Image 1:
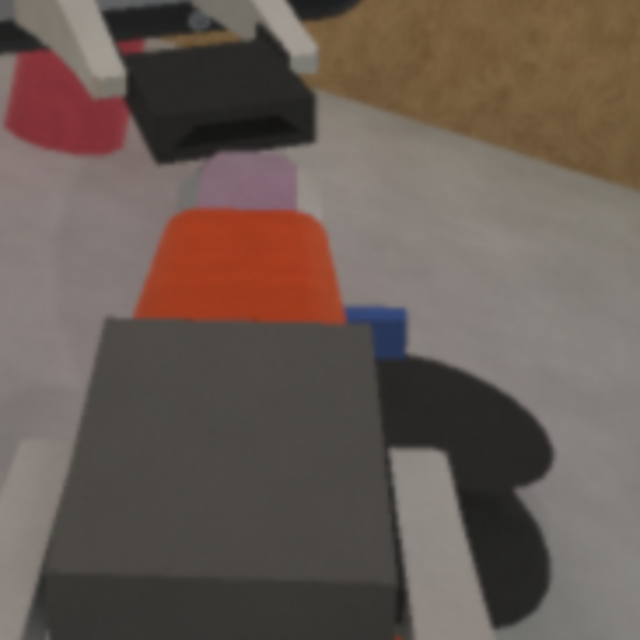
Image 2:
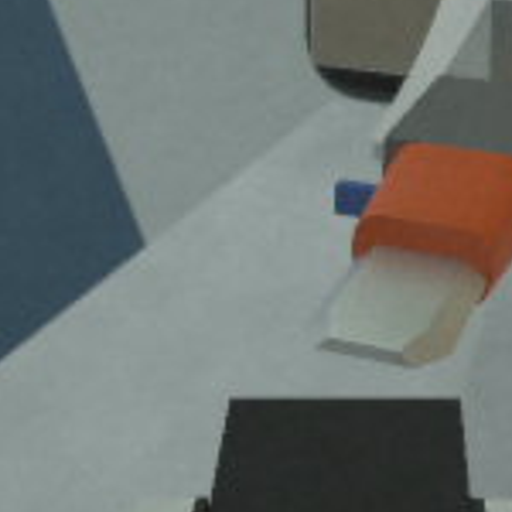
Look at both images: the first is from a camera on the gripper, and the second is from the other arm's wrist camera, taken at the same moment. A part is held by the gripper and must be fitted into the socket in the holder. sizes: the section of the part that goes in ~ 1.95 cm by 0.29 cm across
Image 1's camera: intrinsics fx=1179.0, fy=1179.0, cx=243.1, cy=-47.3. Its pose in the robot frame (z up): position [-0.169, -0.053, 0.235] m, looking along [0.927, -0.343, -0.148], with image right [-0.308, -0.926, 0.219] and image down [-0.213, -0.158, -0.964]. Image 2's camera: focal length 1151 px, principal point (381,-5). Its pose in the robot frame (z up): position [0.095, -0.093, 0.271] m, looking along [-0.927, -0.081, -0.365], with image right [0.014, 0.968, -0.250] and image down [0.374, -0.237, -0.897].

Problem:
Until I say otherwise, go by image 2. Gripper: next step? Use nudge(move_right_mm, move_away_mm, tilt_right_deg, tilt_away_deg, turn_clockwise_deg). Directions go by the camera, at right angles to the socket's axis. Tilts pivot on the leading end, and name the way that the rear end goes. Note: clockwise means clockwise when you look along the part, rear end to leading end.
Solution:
nudge(-1.7, 1.5, -19, -2, 0)
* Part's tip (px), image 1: (250,158)
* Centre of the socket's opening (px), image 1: (237,130)
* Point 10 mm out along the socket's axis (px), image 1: (257,159)
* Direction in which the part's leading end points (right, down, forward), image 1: [0.04, -0.33, 0.94]
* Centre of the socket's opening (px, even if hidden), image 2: (345,428)
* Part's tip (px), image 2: (362,351)
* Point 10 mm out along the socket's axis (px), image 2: (348,372)
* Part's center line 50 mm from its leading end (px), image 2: (469,184)
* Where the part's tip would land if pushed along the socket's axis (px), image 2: (360,417)
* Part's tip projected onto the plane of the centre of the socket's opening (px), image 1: (227,123)
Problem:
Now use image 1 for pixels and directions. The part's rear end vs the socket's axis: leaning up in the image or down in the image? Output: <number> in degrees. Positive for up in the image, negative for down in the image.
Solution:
-2
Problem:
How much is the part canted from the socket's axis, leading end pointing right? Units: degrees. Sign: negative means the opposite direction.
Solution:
19
